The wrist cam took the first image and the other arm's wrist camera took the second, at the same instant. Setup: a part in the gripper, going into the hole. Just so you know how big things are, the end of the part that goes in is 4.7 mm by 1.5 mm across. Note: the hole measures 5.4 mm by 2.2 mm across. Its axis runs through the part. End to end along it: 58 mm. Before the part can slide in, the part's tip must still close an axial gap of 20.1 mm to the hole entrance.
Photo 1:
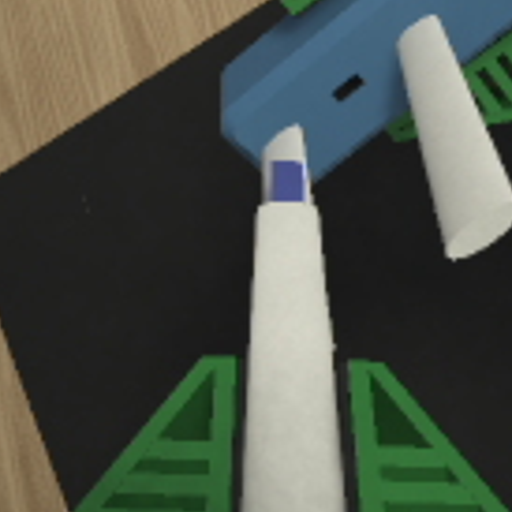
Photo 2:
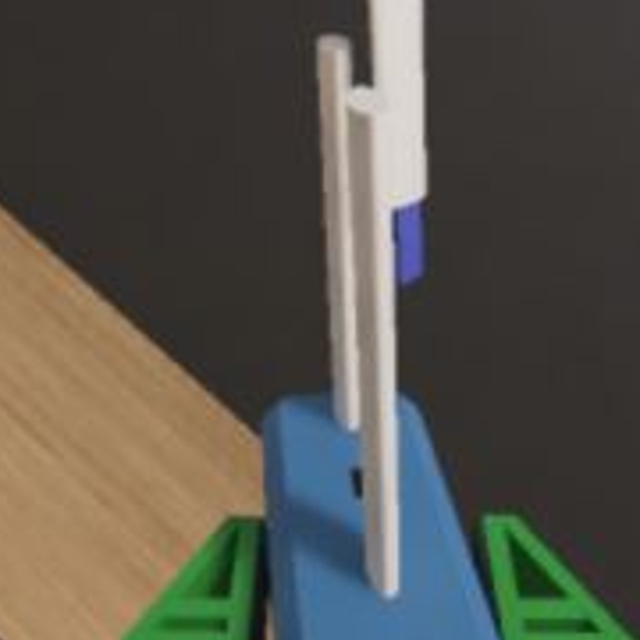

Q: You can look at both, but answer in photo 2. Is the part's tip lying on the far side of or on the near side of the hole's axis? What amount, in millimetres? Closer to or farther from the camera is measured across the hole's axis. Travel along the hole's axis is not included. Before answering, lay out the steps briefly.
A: Photo 2: tip at [406, 278], hole at [362, 481]
Photo 1: tip at [286, 165], hole at [348, 88]
Let g be the gap along the axis, d the offset away from photo 2's camera, and s the offset to the right in photo 2
s ≈ 5.9 mm
In photo 2 it looks 21.9 mm out along the axis: 0.84 g + 0.54 d - 0.01 s = 21.9
In photo 1 it looks -11.0 mm across the axis (right is positive): -0.91 d - 0.41 s = -11.0
Solving: g = 20.1 mm, d = 9.4 mm
Answer: 9.4 mm to the far side

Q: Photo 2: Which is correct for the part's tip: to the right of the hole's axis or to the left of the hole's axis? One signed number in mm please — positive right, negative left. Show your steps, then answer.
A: Tip at [406, 278], hole at [362, 481]
Gap along the axis ≈ 20.1 mm
Pushed straight in, it lands at [411, 435]
Its miss has a component of 49.9 px right
Scale that way ≈ 8.42 px/mm
Offset = 49.9 / 8.42 = 5.9 mm
Answer: 5.9

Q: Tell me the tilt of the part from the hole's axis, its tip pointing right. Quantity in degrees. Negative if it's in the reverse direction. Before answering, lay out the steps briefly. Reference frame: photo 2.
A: Tip at [406, 278]
30 mm back along its center line: [396, 32]
If it were straight, that would be at [399, 34]
The difference has a component of 2.5 px left
At about 8.46 px/mm, that's 2.5 / 8.46 = 0.3 mm
Its rear end leans asin(0.3 / 30) = 1° that way, so its tip points right
Answer: 1

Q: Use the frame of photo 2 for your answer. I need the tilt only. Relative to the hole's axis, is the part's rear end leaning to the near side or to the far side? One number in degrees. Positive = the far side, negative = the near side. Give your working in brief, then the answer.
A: If it were straight, the part would be seen about 67° from end-on
It's seen about 70° from end-on
Its rear end leans 70 - 67 = 3° to the far side, so its tip points to the near side
Answer: 3
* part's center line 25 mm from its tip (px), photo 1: [289, 292]
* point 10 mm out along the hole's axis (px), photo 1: [354, 122]
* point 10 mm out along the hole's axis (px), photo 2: [359, 399]
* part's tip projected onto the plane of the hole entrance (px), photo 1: [280, 91]
